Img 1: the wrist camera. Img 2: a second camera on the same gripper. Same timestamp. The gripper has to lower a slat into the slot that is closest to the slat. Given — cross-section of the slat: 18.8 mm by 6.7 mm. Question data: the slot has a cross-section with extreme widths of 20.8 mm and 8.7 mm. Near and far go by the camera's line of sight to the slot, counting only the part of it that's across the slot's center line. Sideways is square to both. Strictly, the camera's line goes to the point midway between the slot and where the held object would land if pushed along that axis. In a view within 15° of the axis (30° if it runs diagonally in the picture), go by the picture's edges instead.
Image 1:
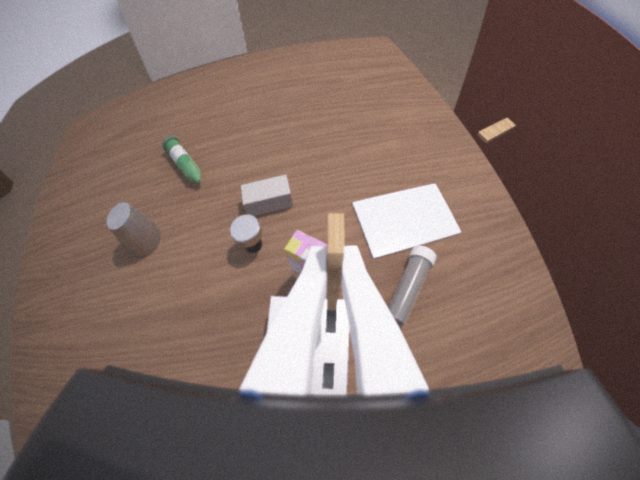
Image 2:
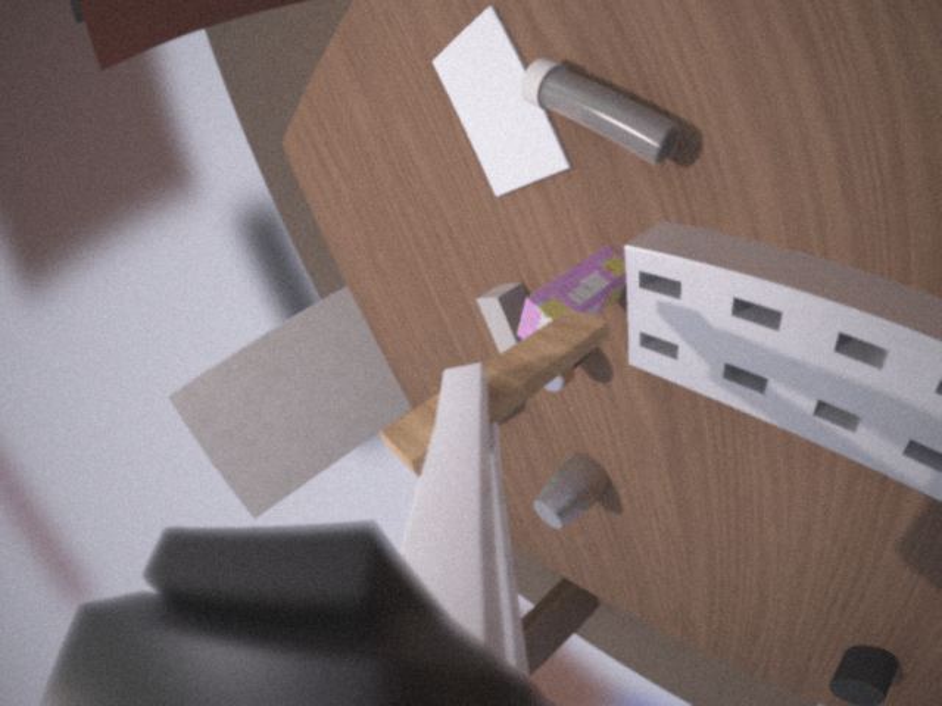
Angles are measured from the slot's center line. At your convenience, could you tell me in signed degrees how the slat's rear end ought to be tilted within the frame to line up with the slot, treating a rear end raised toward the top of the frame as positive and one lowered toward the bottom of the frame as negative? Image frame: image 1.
-2°
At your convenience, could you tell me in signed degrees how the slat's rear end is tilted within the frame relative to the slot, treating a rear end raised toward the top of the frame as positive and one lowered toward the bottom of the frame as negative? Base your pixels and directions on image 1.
+2°
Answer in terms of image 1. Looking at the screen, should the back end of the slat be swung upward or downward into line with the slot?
downward
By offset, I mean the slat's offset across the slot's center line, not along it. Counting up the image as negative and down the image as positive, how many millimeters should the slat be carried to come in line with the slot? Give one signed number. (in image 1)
+9 mm
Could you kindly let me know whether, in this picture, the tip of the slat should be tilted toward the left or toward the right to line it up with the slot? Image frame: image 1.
The tip should be tilted toward the right.
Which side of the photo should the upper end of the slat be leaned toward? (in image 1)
The left.
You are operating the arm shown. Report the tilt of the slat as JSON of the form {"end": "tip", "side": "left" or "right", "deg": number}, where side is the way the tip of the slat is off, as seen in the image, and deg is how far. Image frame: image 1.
{"end": "tip", "side": "left", "deg": 2}
